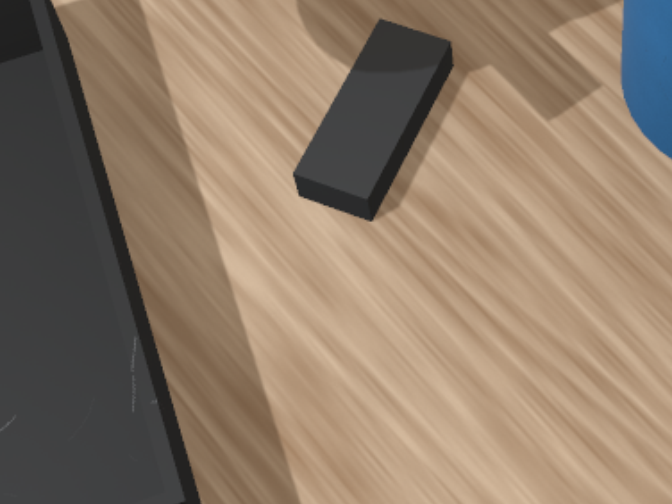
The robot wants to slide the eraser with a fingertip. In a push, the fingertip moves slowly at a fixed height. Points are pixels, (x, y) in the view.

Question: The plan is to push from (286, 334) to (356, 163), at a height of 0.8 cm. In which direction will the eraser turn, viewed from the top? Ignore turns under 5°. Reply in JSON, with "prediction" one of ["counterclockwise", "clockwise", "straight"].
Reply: {"prediction": "straight"}
